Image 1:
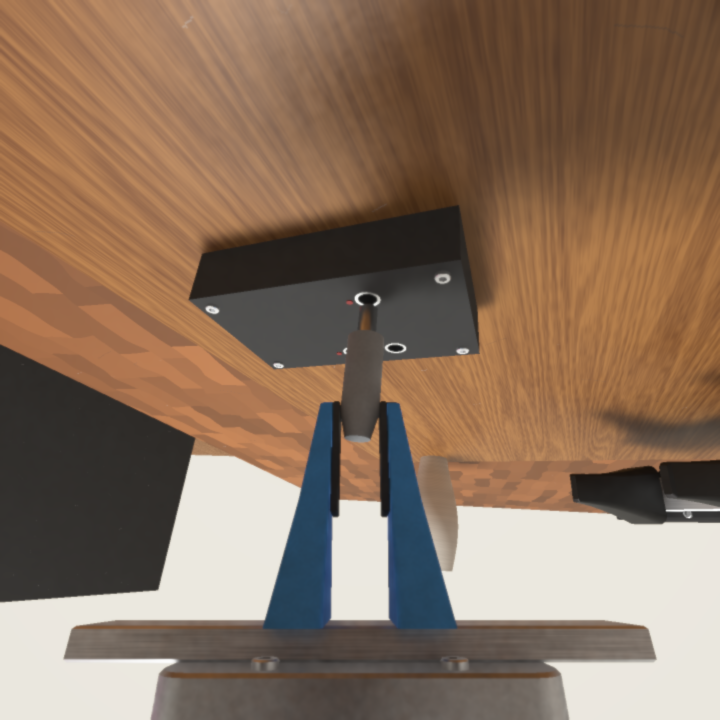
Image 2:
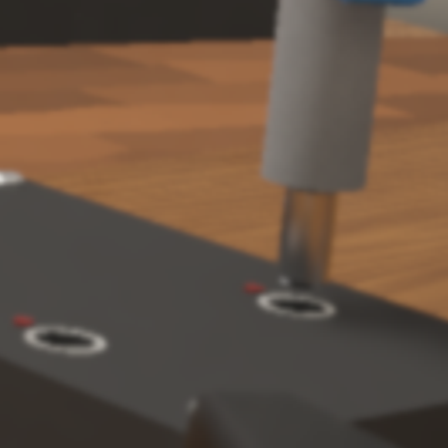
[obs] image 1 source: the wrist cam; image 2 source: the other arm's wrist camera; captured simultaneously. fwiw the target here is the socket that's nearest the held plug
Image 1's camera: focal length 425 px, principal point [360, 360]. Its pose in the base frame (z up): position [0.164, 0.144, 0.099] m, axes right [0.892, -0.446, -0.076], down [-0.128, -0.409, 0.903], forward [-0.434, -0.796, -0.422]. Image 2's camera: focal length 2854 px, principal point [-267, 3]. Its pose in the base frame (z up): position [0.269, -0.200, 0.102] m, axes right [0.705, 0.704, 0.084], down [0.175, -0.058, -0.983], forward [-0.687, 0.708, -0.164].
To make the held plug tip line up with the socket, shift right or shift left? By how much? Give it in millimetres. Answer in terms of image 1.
0.5 mm left
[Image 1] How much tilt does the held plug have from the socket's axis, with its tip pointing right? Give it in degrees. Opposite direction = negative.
+0.4
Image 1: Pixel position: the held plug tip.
[368, 306]
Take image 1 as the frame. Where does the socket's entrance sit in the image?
[367, 299]
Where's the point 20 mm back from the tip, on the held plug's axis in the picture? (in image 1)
[363, 366]
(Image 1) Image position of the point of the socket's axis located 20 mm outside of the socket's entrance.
[362, 358]
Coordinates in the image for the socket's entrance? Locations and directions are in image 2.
[296, 305]
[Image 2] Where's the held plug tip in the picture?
[301, 284]
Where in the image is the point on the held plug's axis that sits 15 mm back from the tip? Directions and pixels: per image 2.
[317, 141]
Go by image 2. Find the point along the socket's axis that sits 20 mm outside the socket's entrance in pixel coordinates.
[319, 116]
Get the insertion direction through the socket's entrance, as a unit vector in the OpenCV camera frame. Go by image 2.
[-0.08, 0.98, 0.16]
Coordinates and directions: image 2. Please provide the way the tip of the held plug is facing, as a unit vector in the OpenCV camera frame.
[-0.08, 0.98, 0.16]
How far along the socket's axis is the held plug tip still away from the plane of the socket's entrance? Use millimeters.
2.5 mm
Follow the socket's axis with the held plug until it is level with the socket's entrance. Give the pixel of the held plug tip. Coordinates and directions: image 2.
[298, 307]
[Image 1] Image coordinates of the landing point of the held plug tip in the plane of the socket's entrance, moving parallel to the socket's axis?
[369, 299]
